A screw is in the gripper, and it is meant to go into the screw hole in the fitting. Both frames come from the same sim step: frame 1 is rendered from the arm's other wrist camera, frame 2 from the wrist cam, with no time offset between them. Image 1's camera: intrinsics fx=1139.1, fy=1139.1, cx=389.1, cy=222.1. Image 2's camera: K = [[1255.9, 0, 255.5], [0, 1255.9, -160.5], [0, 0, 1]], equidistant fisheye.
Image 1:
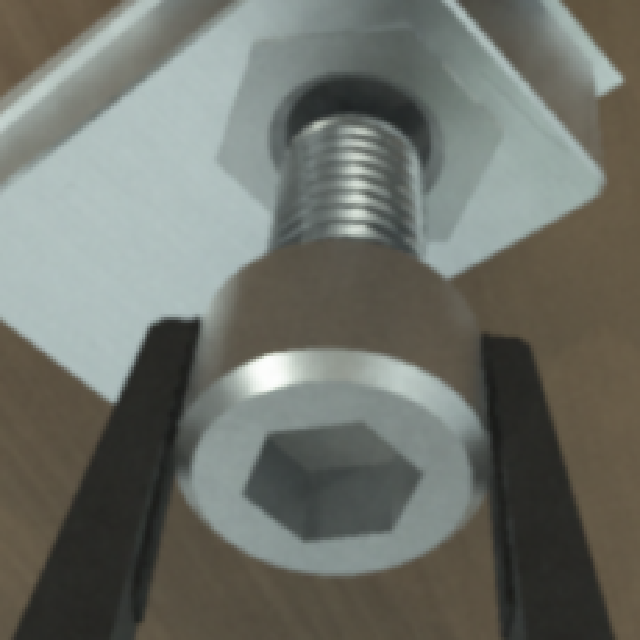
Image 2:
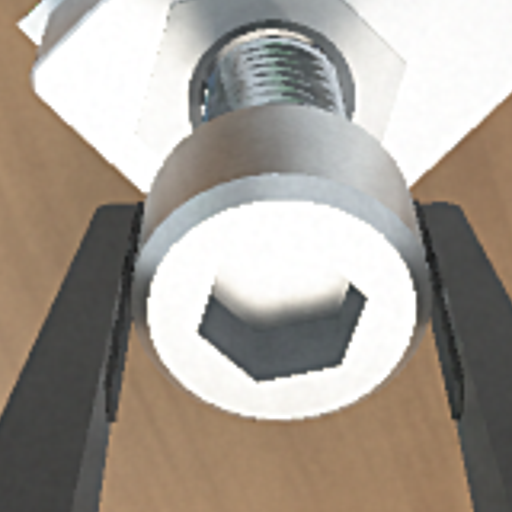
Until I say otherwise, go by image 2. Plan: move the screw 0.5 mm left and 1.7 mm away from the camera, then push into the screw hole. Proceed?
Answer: No. Tilt the screw's rear end 5° right and 3° towards the camera, pivoting on its leading end. Then make that move, and guide it straight in.
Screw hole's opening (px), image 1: [356, 148]
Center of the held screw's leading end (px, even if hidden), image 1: [352, 173]
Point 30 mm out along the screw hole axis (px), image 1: [327, 294]
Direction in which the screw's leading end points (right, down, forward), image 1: [0.01, -0.57, 0.82]
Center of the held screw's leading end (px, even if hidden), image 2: [274, 97]
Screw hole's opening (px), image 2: [271, 101]
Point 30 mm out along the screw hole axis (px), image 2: [293, 181]
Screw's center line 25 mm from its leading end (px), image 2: [277, 178]
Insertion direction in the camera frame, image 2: [-0.08, -0.13, 0.99]
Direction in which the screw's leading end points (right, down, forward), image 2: [0.00, -0.21, 0.98]
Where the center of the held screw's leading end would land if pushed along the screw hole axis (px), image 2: [272, 89]
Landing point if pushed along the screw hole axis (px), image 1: [355, 158]
